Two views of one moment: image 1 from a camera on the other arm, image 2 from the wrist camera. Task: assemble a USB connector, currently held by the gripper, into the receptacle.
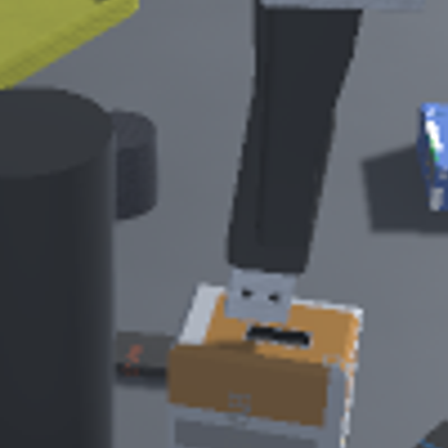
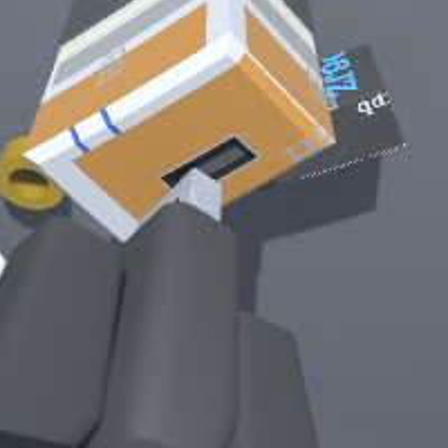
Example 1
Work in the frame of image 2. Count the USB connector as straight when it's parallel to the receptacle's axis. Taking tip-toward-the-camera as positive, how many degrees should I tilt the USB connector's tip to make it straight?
10 degrees
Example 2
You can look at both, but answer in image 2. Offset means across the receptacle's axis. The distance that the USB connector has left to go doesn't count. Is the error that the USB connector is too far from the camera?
Yes
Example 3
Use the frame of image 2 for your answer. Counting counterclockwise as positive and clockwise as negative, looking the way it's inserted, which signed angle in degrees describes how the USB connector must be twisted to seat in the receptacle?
-14°
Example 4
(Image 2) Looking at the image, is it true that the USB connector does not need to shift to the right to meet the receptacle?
No
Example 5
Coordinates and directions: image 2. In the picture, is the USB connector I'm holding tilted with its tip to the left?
No
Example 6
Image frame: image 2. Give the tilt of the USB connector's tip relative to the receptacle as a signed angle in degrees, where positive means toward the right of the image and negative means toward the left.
+2°
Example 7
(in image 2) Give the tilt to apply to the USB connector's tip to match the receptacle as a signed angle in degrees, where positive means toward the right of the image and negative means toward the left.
-2°
